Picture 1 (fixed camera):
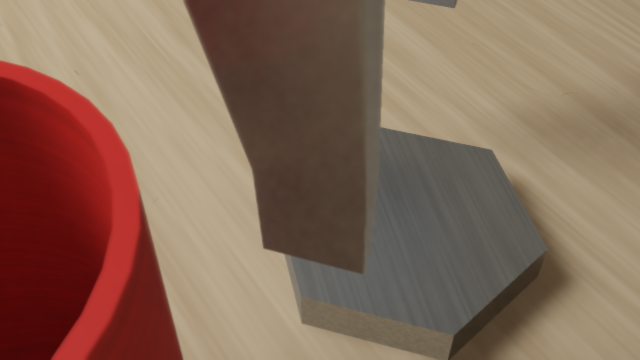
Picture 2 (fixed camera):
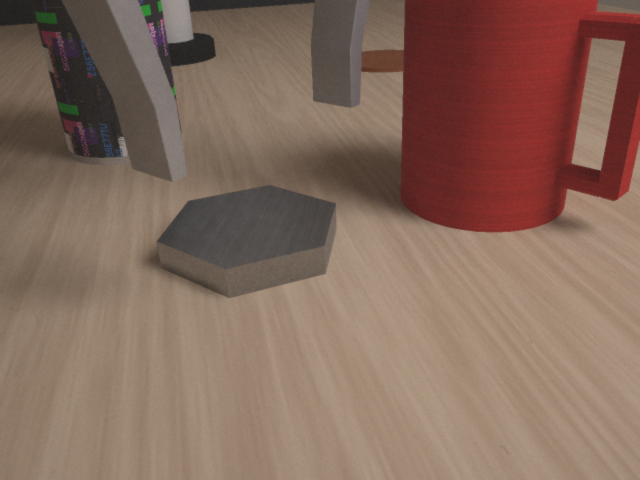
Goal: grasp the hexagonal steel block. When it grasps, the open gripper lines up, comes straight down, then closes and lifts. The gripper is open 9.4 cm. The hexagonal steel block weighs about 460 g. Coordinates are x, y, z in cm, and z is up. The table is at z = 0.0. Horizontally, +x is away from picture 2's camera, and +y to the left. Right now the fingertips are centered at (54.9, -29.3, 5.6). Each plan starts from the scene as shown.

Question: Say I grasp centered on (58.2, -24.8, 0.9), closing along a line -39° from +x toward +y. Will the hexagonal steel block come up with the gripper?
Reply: No

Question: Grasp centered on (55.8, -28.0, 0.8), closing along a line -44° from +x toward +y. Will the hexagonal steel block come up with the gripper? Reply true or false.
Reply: true

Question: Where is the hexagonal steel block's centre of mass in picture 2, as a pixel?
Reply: (251, 234)

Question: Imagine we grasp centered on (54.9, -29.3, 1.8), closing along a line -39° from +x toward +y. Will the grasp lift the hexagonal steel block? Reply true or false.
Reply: false

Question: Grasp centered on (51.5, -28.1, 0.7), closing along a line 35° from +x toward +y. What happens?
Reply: A finger hits the hexagonal steel block on the way in.

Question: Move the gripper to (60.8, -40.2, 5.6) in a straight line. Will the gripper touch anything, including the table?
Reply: Yes.

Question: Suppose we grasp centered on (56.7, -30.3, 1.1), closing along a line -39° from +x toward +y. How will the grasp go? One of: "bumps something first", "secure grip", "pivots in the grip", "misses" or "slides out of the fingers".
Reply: bumps something first

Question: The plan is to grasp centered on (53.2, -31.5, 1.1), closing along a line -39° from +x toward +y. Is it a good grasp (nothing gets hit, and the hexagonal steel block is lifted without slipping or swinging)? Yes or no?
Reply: No

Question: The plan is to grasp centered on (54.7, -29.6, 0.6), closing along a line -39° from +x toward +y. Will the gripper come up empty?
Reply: No

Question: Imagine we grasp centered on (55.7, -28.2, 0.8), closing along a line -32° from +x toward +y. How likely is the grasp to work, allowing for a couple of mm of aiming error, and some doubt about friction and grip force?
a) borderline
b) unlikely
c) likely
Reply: c

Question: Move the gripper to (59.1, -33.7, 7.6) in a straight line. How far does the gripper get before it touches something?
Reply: About 2.7 cm

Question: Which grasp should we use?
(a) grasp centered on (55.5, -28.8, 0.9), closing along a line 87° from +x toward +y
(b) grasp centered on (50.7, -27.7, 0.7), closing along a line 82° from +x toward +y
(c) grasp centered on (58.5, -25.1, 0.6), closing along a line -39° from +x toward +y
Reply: (a)

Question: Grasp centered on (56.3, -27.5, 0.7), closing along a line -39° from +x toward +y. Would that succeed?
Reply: Yes

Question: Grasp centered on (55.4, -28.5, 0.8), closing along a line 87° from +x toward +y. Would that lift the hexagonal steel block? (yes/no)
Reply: yes
